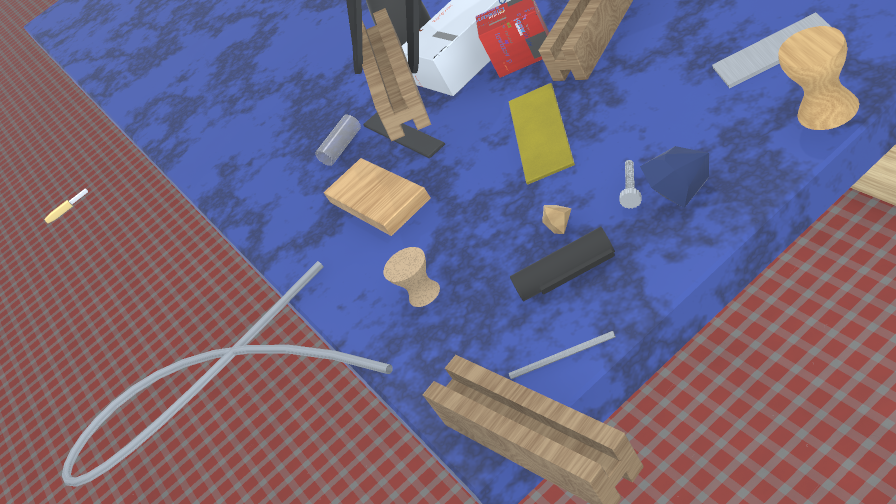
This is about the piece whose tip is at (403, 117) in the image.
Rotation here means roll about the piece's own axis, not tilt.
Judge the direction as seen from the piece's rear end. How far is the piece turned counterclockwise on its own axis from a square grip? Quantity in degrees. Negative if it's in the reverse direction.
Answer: -25.9

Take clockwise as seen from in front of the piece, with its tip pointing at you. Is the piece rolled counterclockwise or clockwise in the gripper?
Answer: Counterclockwise

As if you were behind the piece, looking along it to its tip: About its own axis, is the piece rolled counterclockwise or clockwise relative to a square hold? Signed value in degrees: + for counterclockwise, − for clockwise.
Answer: -25.9
